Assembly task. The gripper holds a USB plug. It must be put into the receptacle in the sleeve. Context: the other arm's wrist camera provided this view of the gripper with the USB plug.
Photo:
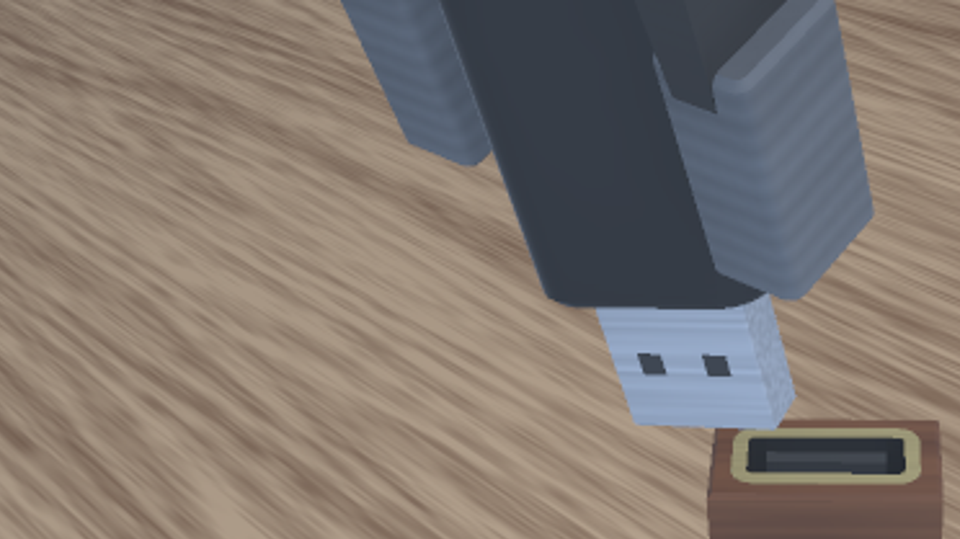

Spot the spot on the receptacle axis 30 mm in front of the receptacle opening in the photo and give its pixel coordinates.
(821,86)

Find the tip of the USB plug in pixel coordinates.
(715,411)

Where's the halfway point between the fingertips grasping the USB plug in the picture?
(630,177)

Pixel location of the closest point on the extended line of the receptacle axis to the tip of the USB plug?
(825,397)

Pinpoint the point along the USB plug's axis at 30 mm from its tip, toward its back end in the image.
(598,23)

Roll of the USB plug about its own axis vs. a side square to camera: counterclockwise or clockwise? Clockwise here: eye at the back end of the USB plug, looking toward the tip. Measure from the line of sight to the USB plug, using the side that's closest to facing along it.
clockwise

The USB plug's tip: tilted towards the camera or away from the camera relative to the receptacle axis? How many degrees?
towards, 1°

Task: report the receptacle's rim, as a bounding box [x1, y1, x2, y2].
[745, 436, 905, 474]

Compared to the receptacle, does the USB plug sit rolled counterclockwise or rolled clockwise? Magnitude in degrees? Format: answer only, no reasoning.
clockwise, 19°

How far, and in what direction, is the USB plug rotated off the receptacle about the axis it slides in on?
19 degrees clockwise

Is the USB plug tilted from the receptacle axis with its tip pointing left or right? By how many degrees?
right, 11°

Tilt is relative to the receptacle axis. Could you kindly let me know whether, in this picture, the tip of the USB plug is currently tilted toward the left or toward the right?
The tip is tilted toward the right.

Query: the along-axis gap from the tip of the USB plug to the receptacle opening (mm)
5.4 mm

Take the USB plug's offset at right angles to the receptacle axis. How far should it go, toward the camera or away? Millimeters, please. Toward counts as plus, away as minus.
-1.5 mm

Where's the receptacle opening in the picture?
(826,455)

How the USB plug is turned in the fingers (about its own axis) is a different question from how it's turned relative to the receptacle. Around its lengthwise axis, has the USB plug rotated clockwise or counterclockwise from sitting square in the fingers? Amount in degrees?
counterclockwise, 17°

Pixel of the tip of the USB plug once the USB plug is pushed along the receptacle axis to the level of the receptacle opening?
(719,470)

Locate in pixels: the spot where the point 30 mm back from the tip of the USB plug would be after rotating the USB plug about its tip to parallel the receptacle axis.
(689,15)
